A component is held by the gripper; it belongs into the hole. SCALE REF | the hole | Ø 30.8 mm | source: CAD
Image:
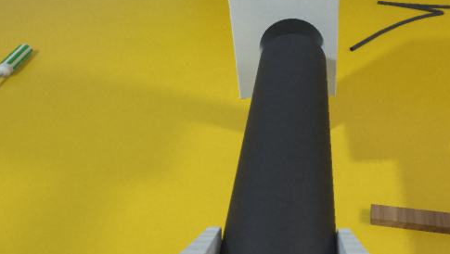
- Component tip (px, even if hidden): (293, 60)
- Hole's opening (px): (292, 49)
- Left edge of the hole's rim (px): (259, 50)
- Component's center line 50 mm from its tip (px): (287, 137)
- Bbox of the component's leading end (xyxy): [265, 35, 321, 83]
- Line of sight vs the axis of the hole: 25°
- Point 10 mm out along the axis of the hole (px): (292, 58)
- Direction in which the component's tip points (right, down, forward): [-0.01, -0.59, 0.81]
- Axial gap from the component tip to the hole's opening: 7 mm
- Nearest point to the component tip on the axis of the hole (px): (292, 56)
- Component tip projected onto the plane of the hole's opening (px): (293, 53)
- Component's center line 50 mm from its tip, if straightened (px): (295, 125)

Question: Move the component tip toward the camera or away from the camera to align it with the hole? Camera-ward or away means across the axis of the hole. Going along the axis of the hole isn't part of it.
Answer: Toward

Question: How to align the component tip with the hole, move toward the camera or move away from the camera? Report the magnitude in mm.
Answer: Toward, 2 mm

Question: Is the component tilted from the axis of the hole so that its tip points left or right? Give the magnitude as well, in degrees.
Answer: Right, 3°

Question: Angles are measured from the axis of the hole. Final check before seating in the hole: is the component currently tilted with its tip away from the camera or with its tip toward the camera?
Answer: It is tilted with its tip 6° toward the camera.

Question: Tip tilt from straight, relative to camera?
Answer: 6° toward the camera.
